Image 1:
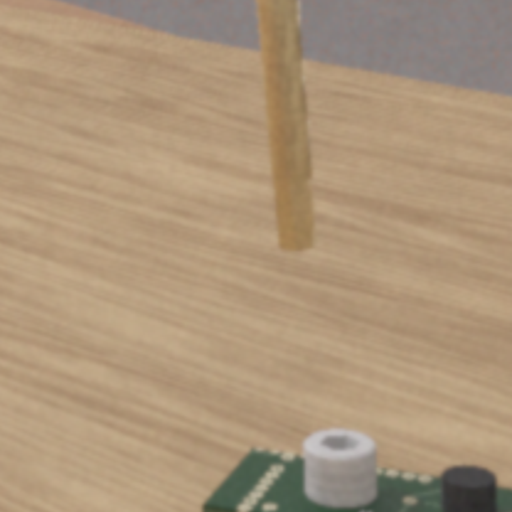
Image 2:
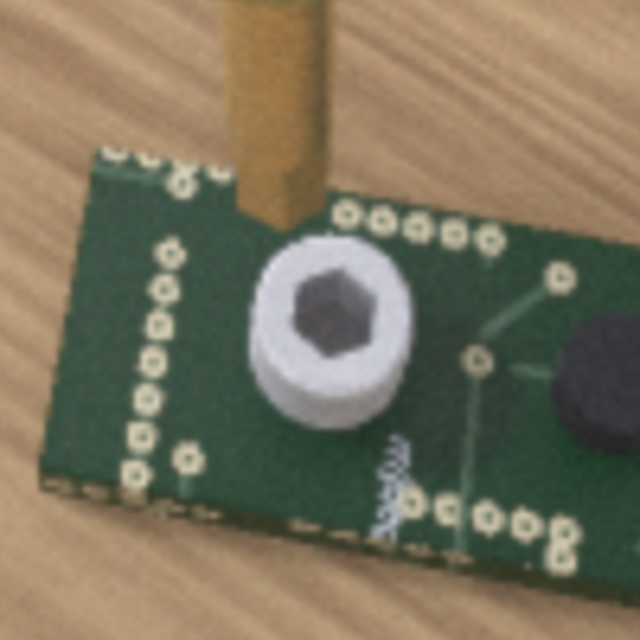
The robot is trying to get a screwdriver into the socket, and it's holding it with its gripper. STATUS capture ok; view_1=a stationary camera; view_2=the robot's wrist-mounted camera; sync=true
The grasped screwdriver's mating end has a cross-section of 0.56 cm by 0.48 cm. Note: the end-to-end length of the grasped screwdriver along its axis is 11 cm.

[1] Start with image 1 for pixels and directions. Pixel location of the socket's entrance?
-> [339, 442]
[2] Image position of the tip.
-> [297, 246]
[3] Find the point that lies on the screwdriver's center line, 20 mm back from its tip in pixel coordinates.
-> [286, 108]
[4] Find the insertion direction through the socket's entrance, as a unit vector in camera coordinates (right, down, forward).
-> [0.08, 0.97, 0.22]
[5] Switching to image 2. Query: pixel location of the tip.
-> [281, 183]
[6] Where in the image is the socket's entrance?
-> [334, 312]
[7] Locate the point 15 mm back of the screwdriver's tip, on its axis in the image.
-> [279, 80]
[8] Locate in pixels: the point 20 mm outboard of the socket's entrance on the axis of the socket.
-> [356, 206]
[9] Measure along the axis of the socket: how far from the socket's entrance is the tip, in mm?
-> 30 mm
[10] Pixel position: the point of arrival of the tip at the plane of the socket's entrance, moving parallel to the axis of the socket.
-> [257, 346]
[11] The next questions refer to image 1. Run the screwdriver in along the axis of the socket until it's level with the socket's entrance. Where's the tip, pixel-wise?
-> [303, 445]
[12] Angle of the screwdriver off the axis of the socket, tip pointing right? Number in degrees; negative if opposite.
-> 3
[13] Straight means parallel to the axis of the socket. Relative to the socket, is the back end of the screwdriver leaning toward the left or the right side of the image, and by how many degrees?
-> Toward the left side, 3 degrees
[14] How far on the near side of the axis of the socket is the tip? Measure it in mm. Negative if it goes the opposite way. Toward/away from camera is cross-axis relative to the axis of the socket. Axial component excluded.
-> 1
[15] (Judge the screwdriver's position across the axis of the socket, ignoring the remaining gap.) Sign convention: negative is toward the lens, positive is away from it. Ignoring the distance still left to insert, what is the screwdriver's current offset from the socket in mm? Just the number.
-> -1
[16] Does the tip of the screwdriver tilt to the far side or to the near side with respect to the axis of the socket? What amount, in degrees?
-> 1° to the near side
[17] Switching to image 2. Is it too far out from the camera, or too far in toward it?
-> Too far in toward the camera, 3 mm.
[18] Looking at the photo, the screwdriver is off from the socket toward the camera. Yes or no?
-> Yes
